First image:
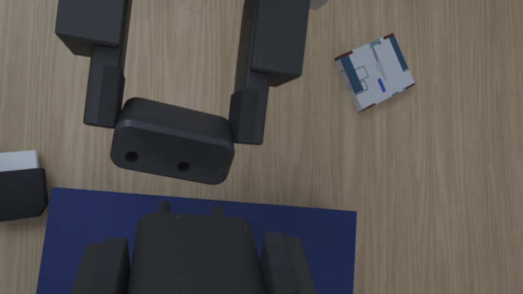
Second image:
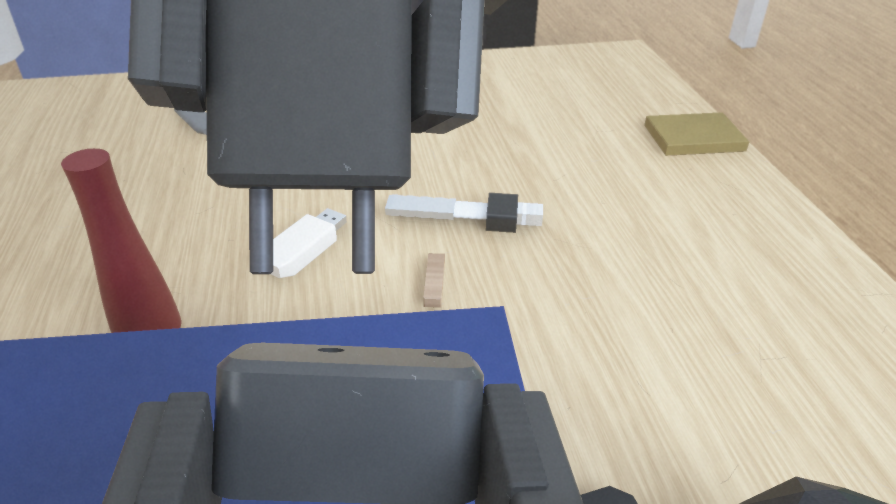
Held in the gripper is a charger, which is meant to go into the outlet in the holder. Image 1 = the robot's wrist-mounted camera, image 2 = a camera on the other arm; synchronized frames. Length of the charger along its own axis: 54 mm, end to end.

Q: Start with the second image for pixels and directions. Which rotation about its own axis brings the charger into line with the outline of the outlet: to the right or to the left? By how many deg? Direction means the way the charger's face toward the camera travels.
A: 5° left

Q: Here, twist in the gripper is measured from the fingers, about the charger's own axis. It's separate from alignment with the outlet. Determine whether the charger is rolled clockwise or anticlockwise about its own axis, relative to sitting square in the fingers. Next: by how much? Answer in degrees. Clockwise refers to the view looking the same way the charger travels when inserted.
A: 9° clockwise

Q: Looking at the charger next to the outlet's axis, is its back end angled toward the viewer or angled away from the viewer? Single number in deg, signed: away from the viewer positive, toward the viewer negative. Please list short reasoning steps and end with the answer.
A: Tip at (313, 273)
30 mm back along its center line: (312, 114)
If it were straight, that would be at (320, 114)
The difference has a component of 0.6 px toward the viewer
At about 0.95 px/mm, that's 0.6 / 0.95 = 0.6 mm
Its back end leans asin(0.6 / 30) = 1° that way, so its tip points away from the viewer
=> -1

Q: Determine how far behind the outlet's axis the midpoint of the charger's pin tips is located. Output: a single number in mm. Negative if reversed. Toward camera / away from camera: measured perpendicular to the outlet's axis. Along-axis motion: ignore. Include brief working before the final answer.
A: The second image: tip at (313, 273), outlet at (384, 352)
The first image: tip at (191, 206), outlet at (158, 162)
Let g be the gap along the axis, d the offset away from the second image's camera, and s the offset to the right in the second image
s ≈ -13.7 mm
In the second image it looks 14.2 mm out along the axis: 0.99 g + 0.17 d + 0.01 s = 14.2
In the first image it looks 14.2 mm out along the axis: 0.54 g + 0.84 d + 0.02 s = 14.2
Solving: g = 13.0 mm, d = 8.9 mm
=> +8.9

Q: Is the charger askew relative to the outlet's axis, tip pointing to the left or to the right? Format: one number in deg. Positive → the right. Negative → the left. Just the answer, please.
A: +3

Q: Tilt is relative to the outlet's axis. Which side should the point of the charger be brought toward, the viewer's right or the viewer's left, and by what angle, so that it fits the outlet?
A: The viewer's left, 3°

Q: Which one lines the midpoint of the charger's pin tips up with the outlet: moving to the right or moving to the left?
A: Right

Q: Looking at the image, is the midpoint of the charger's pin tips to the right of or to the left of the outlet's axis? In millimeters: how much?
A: 13.7 mm left
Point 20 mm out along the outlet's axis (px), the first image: (153, 194)
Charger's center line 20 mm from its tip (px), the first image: (193, 245)
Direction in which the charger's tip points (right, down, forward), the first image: [-0.19, -0.49, 0.85]
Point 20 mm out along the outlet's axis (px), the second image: (389, 241)
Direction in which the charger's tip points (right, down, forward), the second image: [-0.01, 1.00, 0.05]
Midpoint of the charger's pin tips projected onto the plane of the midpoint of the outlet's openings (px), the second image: (309, 342)
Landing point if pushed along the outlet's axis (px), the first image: (191, 185)
